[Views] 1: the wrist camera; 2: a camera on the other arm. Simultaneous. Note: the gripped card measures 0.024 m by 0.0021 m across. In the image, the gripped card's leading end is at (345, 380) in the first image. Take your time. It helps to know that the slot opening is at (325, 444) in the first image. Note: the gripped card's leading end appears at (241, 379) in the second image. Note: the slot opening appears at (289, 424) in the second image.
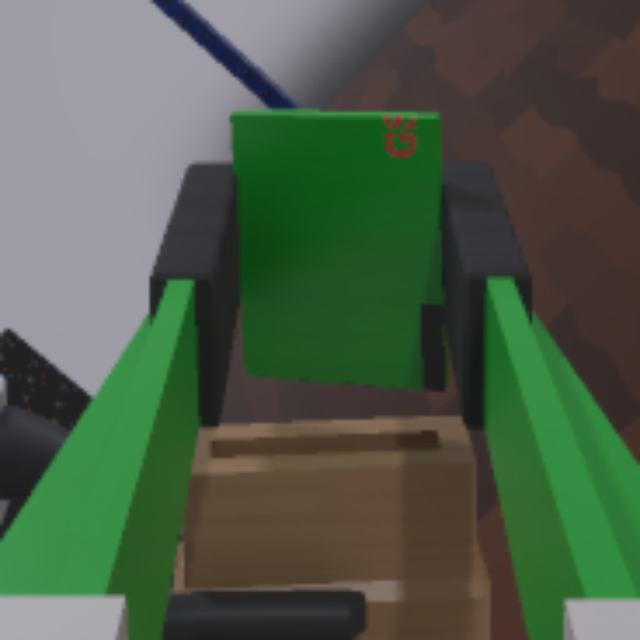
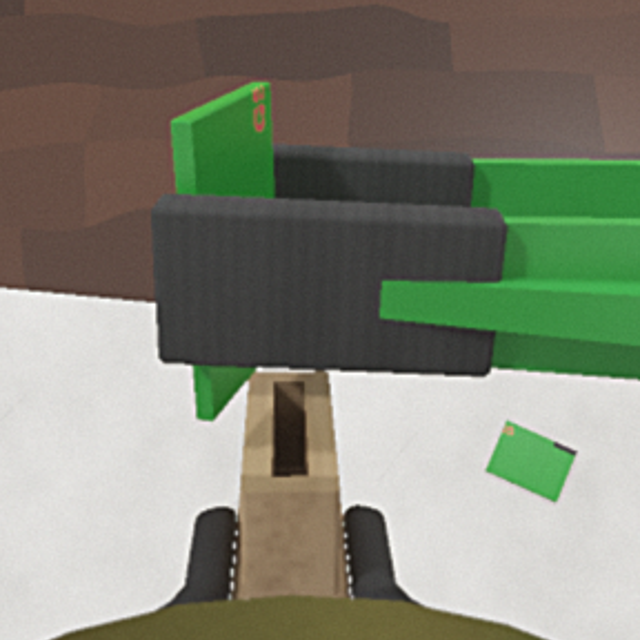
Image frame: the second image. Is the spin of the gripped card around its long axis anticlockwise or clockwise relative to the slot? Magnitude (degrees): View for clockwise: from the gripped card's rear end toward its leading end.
18° clockwise

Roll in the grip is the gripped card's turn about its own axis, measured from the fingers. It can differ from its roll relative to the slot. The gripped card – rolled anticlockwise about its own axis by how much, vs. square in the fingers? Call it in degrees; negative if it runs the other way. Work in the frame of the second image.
-14

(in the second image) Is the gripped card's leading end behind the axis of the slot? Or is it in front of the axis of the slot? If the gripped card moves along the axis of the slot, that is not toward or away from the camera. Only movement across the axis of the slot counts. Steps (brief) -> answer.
The second image: leading end at (241, 379), slot at (289, 424)
The first image: leading end at (345, 380), slot at (325, 444)
Let g be the gap along the axis, d the offset away from the second image's camera, and s the offset to the right in the second image
s ≈ -5.7 mm
In the second image it looks 5.5 mm out along the axis: 0.9 g + 0.44 d + 0.01 s = 5.5
In the first image it looks 2.6 mm across the axis (right is positive): 1.0 d + 0.06 s = 2.6
Solving: g = 4.7 mm, d = 2.9 mm
=> behind

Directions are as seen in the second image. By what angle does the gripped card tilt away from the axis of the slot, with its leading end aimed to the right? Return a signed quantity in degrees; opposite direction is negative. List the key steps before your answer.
Leading end at (241, 379)
30 mm back along its center line: (226, 119)
If it were straight, that would be at (233, 118)
The difference has a component of 6.9 px to the left
At about 9.44 px/mm, that's 6.9 / 9.44 = 0.7 mm
Its rear end leans asin(0.7 / 30) = 1° that way, so its leading end points to the right
=> 1
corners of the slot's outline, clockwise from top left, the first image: (210, 439), (437, 430), (442, 448), (209, 458)
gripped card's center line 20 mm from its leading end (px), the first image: (338, 215)
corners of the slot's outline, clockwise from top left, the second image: (273, 381), (304, 381), (308, 476), (271, 476)
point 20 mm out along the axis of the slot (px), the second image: (288, 262)
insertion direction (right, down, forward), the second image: [-0.02, 0.88, 0.48]
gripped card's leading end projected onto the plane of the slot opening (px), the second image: (242, 415)
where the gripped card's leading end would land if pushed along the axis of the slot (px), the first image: (346, 418)
